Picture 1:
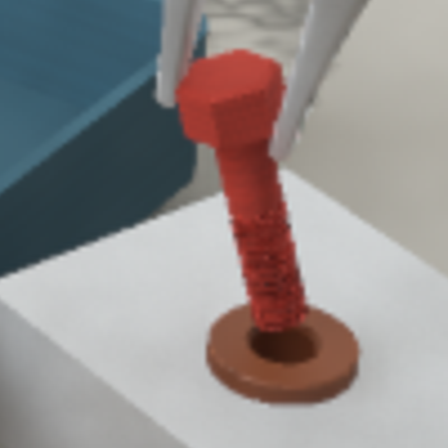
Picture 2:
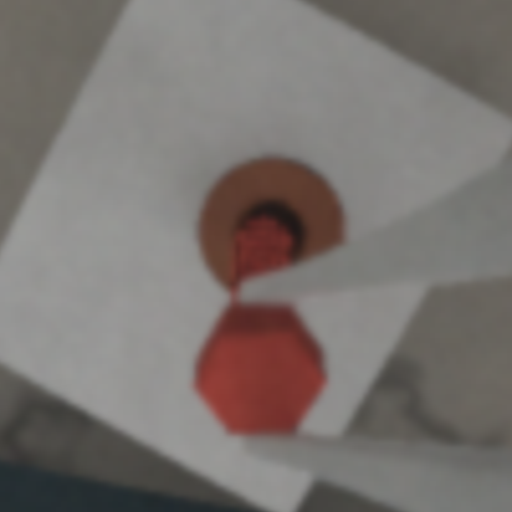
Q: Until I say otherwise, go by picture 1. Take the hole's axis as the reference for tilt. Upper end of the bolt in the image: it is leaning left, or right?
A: left
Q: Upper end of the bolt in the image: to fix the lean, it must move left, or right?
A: right
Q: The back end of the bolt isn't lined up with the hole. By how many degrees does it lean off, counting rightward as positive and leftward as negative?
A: -16°
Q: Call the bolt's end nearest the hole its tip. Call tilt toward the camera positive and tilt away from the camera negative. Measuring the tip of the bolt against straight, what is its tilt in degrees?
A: +2°
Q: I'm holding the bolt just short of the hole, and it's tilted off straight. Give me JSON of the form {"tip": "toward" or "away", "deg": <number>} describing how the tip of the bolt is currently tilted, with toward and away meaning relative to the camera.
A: {"tip": "toward", "deg": 2}
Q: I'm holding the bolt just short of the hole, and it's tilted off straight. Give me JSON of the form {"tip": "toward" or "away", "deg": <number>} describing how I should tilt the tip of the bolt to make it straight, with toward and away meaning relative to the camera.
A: {"tip": "away", "deg": 2}
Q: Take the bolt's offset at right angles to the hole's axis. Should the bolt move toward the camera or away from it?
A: toward
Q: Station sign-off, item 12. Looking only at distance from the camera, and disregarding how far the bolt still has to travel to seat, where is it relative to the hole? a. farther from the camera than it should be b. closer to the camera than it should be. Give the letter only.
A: a
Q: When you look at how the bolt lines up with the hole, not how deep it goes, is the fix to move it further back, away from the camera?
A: No
